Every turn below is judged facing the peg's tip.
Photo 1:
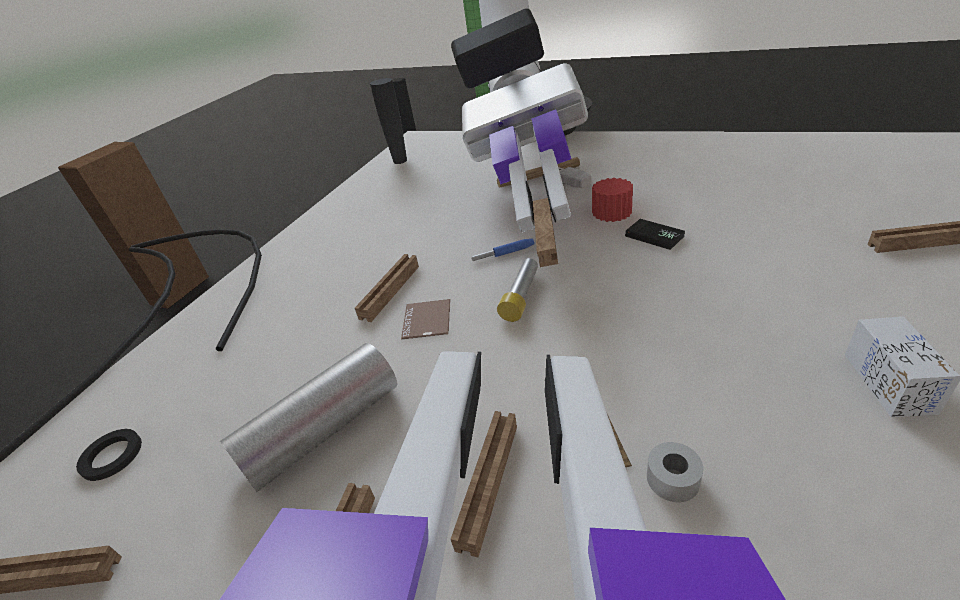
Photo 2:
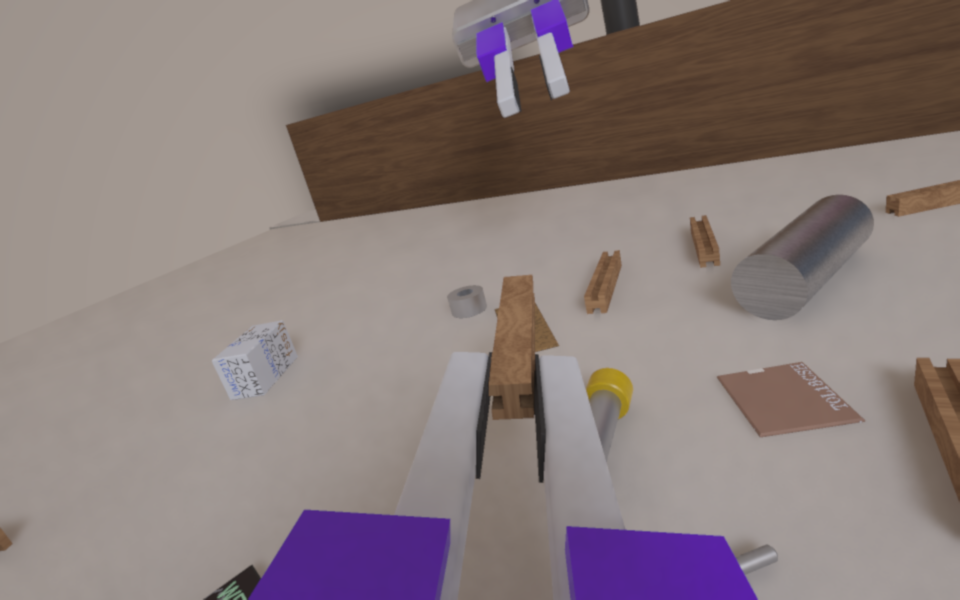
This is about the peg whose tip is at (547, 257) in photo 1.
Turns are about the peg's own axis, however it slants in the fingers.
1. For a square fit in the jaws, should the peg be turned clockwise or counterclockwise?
Counterclockwise

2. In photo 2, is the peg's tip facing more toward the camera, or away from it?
Away

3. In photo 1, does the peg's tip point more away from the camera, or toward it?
Toward
